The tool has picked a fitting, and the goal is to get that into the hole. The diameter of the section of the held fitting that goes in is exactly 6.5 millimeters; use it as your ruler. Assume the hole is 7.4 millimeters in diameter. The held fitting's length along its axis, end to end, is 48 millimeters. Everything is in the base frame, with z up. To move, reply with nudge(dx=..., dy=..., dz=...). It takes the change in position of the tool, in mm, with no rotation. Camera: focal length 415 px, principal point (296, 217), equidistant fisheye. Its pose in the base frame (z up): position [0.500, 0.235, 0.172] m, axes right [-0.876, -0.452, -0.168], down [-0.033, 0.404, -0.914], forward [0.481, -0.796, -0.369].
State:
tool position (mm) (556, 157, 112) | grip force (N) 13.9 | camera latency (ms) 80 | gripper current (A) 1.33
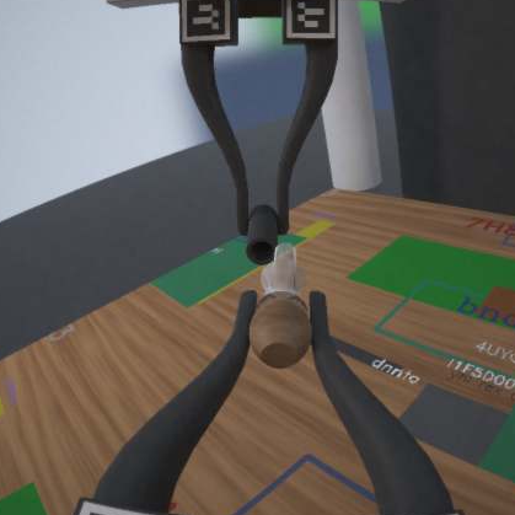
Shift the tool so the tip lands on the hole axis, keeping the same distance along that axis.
nudge(dx=7, dy=4, dz=0)
